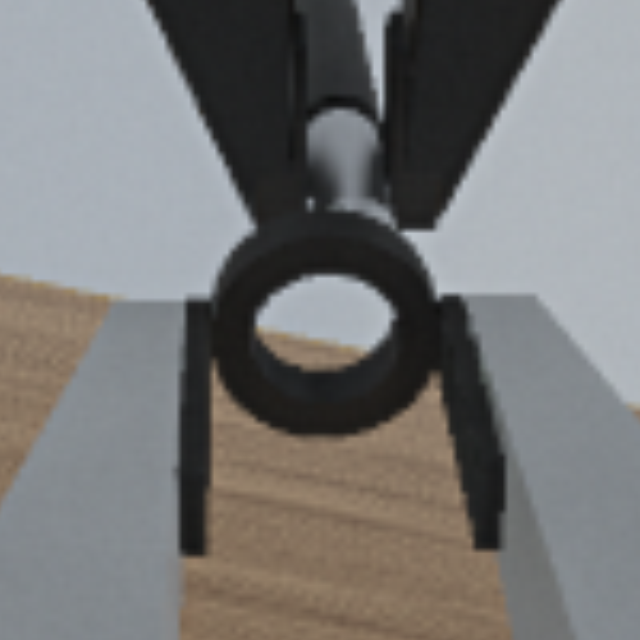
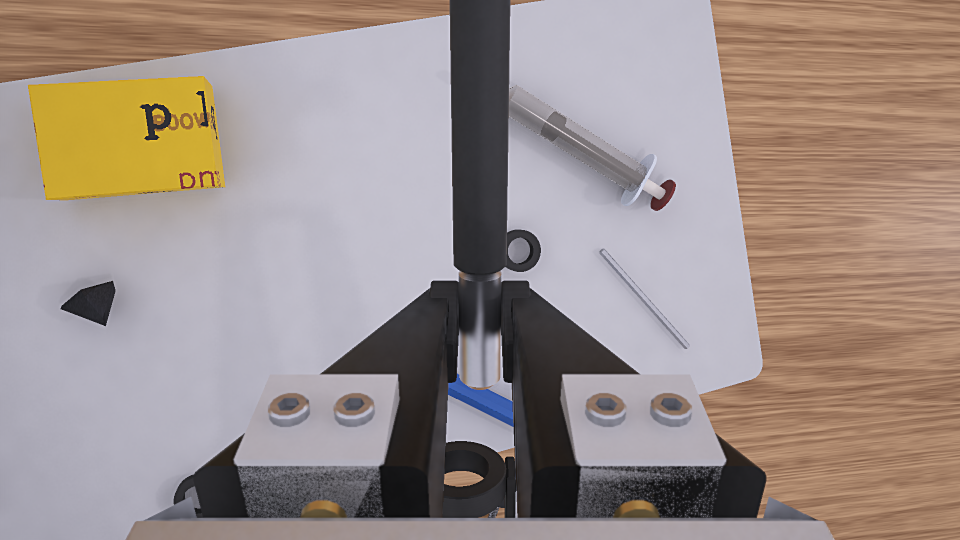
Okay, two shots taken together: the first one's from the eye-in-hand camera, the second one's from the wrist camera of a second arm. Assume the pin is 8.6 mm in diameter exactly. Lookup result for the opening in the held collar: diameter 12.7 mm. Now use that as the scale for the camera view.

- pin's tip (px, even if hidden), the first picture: (356, 243)
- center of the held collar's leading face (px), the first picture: (322, 307)
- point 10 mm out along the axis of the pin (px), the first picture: (363, 291)
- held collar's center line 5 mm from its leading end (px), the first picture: (325, 336)
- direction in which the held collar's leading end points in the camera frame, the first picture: [-0.01, -0.39, 0.92]
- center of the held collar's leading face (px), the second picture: (460, 467)
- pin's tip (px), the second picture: (480, 383)
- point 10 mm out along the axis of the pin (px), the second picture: (480, 423)
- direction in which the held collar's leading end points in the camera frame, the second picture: [0.00, -0.93, -0.37]
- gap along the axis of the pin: 19.0 mm
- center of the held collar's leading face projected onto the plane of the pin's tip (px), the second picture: (459, 391)
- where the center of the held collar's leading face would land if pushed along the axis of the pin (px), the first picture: (313, 214)

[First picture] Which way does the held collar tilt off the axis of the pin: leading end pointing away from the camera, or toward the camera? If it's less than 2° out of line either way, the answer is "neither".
neither

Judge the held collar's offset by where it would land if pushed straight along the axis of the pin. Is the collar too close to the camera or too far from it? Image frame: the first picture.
Too close

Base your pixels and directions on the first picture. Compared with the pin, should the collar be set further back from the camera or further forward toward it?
Further back
